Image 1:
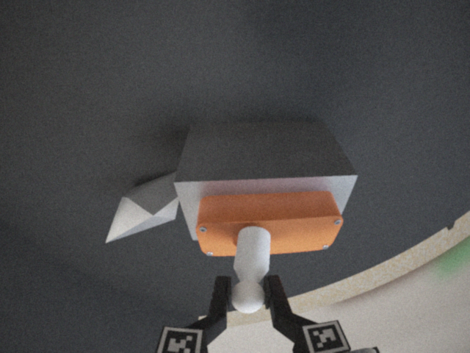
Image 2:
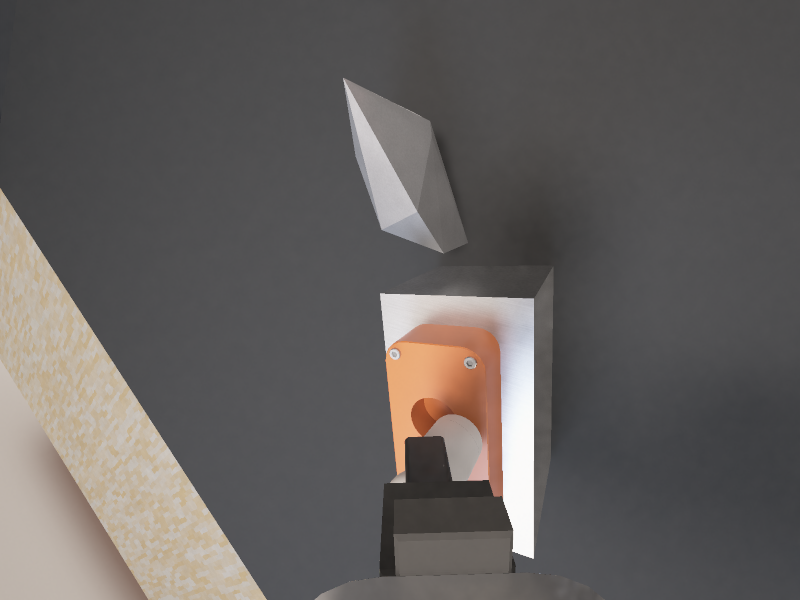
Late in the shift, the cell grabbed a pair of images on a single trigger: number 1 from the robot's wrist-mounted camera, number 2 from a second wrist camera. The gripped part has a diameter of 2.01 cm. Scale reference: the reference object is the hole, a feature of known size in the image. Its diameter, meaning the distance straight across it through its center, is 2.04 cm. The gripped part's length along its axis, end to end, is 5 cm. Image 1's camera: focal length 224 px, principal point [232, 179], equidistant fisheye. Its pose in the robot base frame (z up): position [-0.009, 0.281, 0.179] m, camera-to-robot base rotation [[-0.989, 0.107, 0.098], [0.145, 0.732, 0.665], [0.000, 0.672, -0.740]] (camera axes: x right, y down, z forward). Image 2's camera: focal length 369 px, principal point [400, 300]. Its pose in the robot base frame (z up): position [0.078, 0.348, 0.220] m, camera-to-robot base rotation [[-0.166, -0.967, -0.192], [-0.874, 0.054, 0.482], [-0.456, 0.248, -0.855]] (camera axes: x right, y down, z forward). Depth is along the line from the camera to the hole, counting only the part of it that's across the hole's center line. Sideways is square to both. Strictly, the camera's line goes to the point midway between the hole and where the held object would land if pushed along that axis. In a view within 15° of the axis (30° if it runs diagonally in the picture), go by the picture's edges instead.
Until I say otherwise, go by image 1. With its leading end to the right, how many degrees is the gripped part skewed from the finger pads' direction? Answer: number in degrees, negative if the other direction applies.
8
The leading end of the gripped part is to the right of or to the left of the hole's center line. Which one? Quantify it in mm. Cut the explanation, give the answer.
4.7 mm right
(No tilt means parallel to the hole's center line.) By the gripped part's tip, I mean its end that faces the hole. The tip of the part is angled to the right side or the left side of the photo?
It is angled to the right side.
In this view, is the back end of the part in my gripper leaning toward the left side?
Yes
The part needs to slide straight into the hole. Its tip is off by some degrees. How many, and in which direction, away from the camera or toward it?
2 degrees, away from the camera.
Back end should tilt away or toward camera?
away
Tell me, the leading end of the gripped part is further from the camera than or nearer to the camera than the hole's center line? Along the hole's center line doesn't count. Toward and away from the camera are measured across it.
nearer
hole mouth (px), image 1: [247, 241]
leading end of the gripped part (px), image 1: [254, 235]
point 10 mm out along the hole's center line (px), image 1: [248, 254]
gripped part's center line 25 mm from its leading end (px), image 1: [250, 270]
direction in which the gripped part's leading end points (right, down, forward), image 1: [0.14, -0.64, 0.75]
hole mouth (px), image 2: [433, 420]
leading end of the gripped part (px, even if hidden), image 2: [456, 438]
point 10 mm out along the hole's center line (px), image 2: [423, 434]
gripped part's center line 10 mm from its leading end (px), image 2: [448, 451]
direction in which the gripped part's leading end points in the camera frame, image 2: [0.43, -0.11, 0.90]
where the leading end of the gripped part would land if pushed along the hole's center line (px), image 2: [458, 435]
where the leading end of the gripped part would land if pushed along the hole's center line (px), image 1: [254, 232]
